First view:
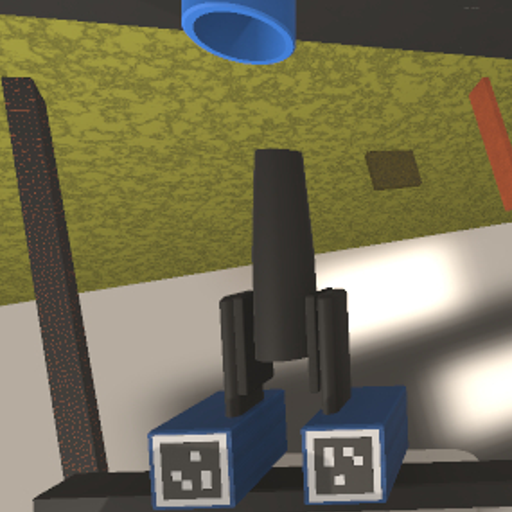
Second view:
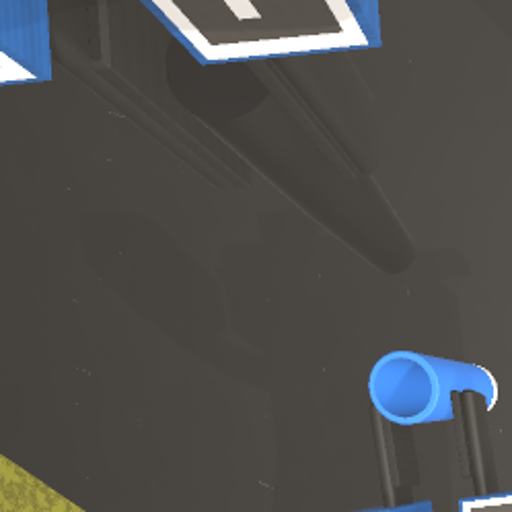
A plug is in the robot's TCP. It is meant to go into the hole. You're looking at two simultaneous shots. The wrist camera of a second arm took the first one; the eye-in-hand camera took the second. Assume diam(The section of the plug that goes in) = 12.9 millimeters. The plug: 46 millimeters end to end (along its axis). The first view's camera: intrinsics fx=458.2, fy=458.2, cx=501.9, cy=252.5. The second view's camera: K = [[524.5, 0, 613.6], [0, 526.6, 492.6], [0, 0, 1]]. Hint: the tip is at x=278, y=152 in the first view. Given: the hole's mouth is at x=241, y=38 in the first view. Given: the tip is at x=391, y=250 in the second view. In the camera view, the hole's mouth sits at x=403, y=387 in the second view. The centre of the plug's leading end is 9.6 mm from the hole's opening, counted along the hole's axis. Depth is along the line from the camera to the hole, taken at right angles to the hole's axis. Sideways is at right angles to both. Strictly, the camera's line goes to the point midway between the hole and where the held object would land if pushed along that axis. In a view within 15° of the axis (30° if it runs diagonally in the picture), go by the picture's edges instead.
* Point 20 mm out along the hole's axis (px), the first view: x=241, y=150
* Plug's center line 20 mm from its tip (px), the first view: x=283, y=241
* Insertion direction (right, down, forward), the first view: [-0.08, -0.99, 0.14]
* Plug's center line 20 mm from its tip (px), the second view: x=339, y=193
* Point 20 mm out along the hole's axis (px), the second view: x=357, y=385
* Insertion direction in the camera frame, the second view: [0.05, -0.18, 0.98]
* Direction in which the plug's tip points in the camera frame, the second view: [0.02, 0.02, 1.00]
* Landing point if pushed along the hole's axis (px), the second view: x=411, y=262
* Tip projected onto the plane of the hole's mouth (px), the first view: x=278, y=112
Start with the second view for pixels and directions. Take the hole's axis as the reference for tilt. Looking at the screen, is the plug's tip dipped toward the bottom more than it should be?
Yes
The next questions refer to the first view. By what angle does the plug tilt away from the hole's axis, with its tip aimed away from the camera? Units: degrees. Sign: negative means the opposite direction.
-11
